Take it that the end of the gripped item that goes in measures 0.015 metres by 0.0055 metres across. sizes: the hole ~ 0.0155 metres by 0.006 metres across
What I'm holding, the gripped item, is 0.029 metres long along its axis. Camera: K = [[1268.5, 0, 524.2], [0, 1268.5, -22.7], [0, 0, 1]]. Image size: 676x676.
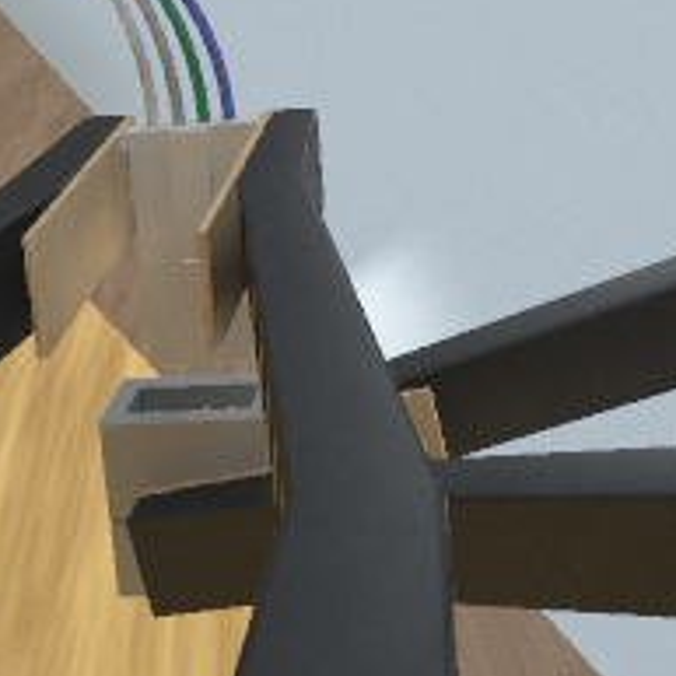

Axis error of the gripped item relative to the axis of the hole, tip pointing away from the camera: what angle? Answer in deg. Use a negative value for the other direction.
-7.2
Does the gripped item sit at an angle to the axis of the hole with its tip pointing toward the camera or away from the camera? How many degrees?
7.2° toward
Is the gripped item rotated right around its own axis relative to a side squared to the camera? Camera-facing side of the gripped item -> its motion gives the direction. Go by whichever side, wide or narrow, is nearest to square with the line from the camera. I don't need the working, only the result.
no
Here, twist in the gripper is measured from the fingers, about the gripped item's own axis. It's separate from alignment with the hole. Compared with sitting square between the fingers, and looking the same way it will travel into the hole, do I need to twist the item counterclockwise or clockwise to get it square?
clockwise
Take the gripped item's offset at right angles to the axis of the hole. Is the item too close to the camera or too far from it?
Too close
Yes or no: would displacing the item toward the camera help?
No
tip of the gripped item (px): [215, 355]
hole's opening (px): [193, 397]
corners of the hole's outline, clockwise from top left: [138, 388], [260, 383], [250, 408], [124, 413]
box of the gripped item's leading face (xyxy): [148, 341, 279, 370]
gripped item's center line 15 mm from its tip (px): [203, 236]
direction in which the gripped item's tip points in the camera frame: [0.08, 0.99, 0.08]
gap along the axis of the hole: 6 mm
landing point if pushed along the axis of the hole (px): [219, 401]
